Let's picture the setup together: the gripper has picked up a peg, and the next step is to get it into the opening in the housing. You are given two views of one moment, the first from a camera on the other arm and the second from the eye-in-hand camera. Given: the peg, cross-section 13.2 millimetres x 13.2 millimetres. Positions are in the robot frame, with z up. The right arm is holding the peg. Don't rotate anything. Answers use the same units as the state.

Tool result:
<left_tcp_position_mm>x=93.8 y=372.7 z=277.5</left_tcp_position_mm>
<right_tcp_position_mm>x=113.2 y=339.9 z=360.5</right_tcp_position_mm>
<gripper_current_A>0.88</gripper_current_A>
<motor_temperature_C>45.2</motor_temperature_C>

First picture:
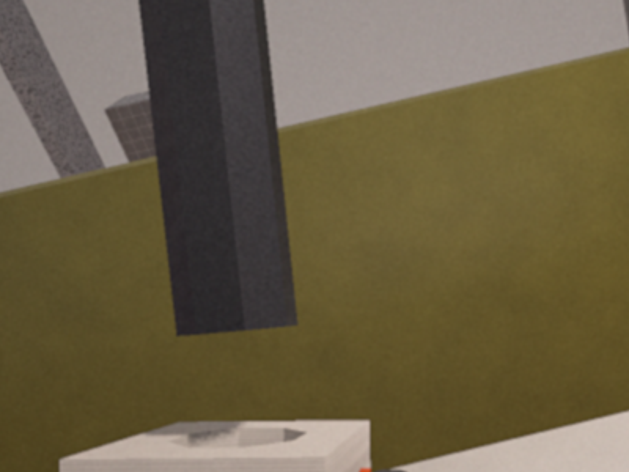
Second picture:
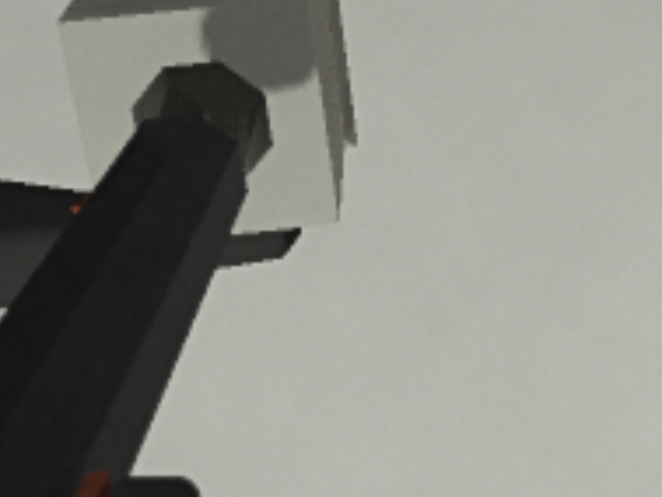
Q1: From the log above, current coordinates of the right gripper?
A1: x=113.2 y=339.9 z=360.5

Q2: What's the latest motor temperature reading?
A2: 45.2 C
